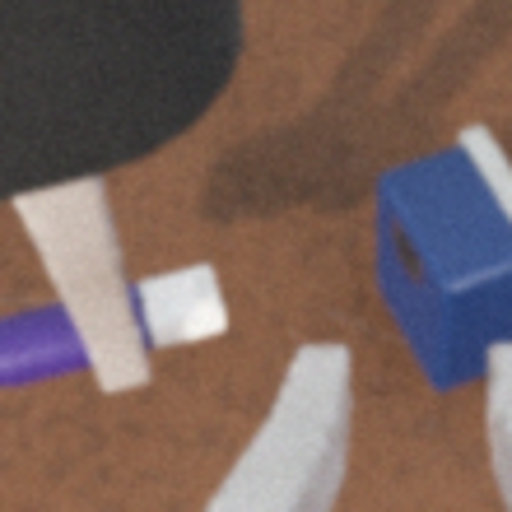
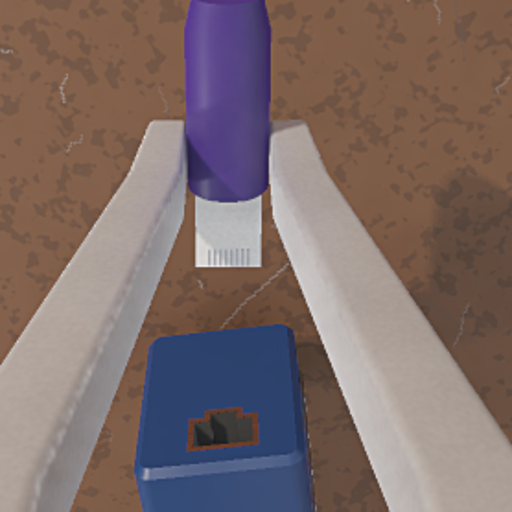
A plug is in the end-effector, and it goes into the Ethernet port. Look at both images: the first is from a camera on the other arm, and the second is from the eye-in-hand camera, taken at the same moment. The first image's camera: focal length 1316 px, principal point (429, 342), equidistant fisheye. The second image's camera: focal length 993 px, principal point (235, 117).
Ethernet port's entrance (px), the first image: (407, 251)
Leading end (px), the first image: (217, 297)
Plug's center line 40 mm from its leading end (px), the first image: (28, 347)
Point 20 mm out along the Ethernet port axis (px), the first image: (318, 285)
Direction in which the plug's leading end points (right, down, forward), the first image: [0.95, -0.25, 0.19]
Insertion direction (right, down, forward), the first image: [0.90, -0.36, 0.25]
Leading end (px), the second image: (228, 258)
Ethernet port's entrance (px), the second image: (223, 431)
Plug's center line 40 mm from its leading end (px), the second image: (227, 54)
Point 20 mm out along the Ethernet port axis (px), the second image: (209, 350)
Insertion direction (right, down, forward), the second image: [0.13, 0.91, 0.40]
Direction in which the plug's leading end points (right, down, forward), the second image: [0.00, 0.91, 0.41]
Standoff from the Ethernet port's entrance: 39.8 mm
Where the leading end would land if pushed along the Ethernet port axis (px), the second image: (254, 426)
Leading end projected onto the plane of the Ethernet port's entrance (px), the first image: (394, 230)
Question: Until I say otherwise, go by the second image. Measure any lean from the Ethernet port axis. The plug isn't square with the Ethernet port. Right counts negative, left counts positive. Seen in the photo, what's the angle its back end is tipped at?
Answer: -7°
